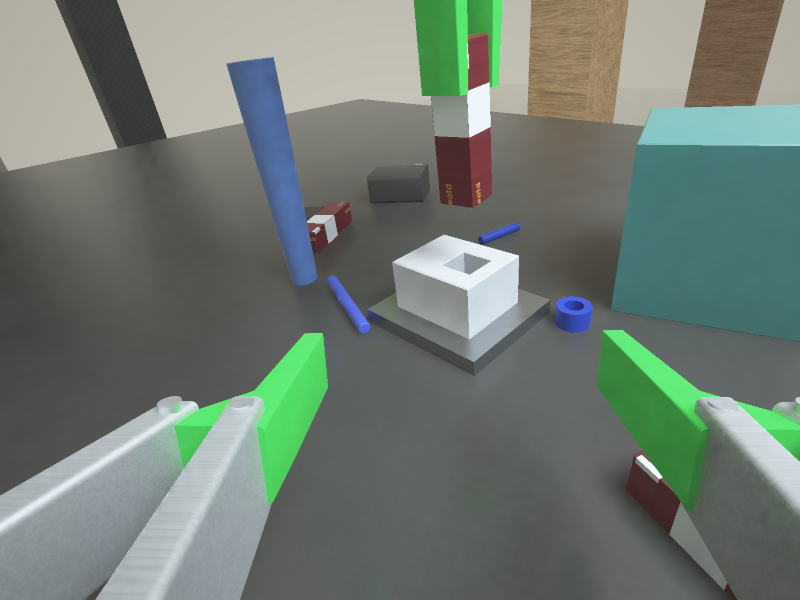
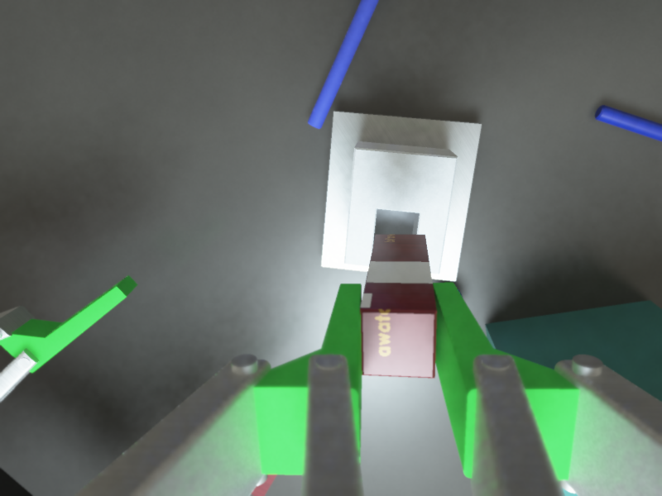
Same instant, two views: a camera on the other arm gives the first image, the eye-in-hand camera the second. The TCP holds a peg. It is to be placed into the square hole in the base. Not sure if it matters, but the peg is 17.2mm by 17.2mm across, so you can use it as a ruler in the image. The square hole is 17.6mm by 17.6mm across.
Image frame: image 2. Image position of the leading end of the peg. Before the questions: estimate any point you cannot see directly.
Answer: [400, 257]

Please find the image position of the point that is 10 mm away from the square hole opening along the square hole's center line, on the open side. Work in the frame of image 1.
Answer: [465, 244]

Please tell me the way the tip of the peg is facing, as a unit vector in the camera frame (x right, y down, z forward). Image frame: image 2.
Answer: [0.14, -0.29, 0.95]

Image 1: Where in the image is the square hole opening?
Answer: [466, 262]

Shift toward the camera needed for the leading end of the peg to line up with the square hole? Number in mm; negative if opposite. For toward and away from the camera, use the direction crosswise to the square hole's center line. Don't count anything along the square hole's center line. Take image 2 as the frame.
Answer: 1

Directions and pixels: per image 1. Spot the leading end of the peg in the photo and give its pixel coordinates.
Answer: [466, 199]

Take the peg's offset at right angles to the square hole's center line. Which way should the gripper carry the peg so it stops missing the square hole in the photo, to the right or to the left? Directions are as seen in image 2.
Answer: It should carry it to the left.

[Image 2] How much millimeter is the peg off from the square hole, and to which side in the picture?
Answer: 1 mm to the right

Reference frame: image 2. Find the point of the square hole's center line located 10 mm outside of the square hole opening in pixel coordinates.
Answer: [396, 238]

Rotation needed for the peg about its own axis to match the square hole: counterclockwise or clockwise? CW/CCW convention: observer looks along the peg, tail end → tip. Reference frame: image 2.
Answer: clockwise

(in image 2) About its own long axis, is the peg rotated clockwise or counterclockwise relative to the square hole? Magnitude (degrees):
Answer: 6.7° counterclockwise

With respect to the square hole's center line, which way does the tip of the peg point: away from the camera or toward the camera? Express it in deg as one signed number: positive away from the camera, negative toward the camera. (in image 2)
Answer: 0.3

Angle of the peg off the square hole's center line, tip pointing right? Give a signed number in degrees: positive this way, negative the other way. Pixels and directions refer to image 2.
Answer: 2.0

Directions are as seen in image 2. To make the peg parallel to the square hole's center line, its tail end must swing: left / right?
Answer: right

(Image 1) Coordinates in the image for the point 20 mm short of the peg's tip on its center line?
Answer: [463, 156]

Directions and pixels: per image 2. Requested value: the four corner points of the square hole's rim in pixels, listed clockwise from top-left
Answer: [376, 209], [419, 213], [414, 254], [372, 249]

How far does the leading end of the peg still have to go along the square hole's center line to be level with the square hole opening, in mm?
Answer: 32 mm

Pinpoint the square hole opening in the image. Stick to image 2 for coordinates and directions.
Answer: [395, 231]

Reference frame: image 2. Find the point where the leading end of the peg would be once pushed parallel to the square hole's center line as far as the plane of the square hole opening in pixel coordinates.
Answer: [398, 233]

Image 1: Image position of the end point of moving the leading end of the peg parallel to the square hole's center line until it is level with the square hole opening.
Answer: [468, 261]

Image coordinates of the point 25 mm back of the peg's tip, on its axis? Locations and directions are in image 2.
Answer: [399, 282]

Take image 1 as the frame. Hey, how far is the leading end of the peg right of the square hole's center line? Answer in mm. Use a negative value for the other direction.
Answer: 1
